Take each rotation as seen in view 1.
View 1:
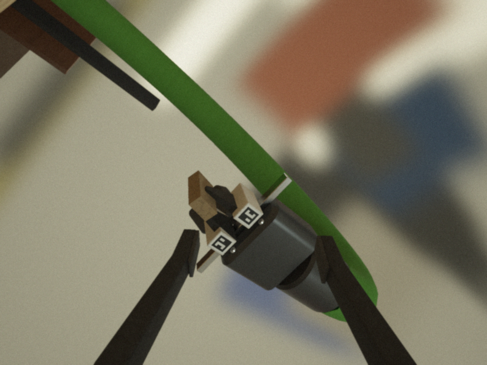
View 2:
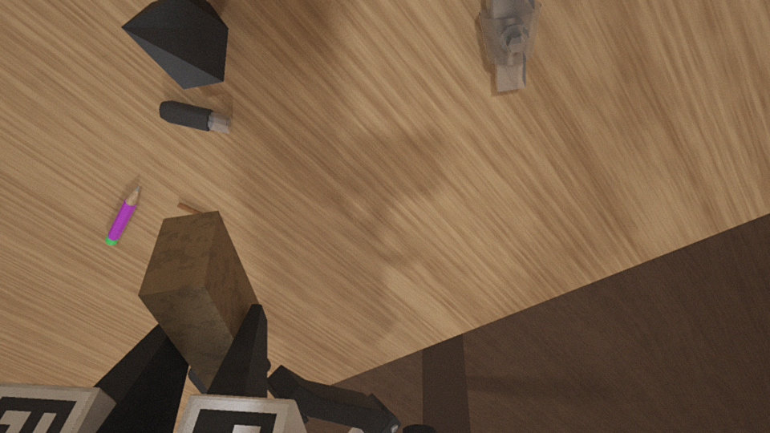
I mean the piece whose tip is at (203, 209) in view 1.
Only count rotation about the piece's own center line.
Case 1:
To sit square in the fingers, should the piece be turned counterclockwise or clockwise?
Counterclockwise
